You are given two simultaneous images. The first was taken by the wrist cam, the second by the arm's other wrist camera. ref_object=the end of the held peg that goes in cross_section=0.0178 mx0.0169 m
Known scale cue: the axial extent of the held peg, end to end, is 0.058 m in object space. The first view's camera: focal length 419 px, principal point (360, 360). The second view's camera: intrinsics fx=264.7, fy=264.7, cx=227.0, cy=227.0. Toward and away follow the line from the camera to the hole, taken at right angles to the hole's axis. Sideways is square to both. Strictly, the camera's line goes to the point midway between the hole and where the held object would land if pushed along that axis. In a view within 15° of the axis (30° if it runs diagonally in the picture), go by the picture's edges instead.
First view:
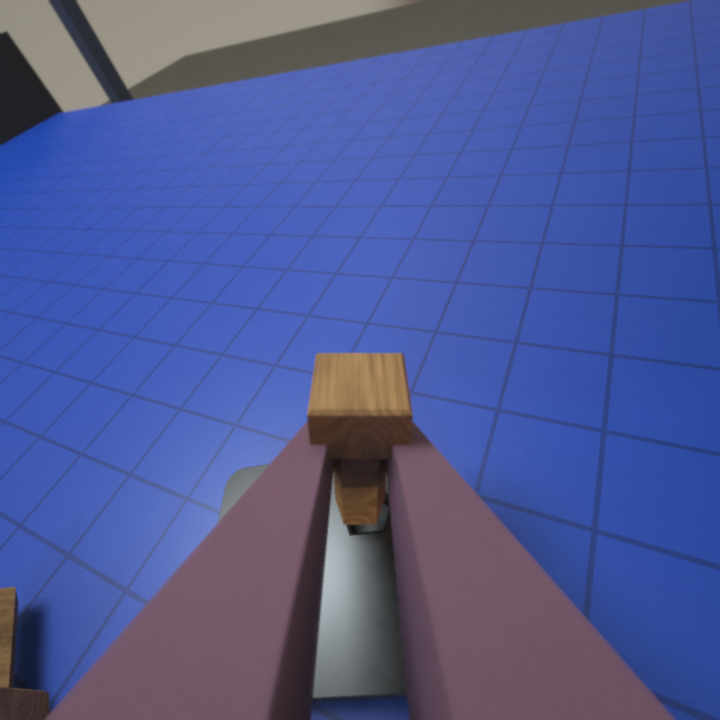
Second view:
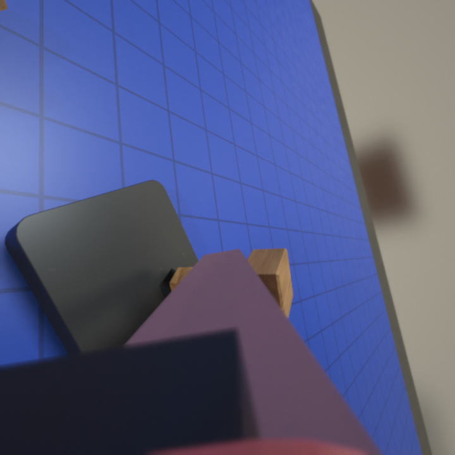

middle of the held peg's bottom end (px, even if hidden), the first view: (360, 507)
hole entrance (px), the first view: (366, 509)
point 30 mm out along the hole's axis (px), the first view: (343, 471)
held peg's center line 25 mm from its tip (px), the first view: (360, 459)
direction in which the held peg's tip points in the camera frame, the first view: [0.00, 0.81, 0.59]
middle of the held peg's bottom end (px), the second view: (177, 284)
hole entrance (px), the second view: (175, 287)
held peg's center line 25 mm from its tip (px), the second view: (220, 285)
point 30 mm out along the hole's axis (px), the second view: (215, 281)
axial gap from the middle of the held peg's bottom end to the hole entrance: 3.4 mm
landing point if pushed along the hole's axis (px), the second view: (173, 285)
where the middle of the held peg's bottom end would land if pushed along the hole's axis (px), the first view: (362, 510)

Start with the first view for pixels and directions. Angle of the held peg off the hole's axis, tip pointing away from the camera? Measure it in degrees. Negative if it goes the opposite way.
-4

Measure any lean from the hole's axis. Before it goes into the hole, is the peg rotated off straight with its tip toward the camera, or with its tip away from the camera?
It's rotated with its tip toward the camera.

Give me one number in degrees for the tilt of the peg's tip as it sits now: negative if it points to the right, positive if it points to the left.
+18°

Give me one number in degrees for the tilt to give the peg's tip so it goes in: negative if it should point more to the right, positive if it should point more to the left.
-18°

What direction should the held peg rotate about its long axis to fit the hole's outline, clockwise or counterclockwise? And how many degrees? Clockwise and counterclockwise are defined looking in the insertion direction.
0°
